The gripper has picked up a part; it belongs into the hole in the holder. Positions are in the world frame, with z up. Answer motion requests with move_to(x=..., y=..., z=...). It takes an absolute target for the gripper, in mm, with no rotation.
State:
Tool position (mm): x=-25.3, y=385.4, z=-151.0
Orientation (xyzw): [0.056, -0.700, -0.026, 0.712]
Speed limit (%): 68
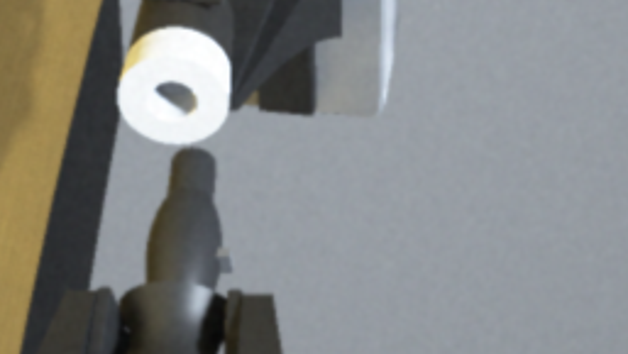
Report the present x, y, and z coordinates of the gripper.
x=-25.3, y=385.4, z=-151.0
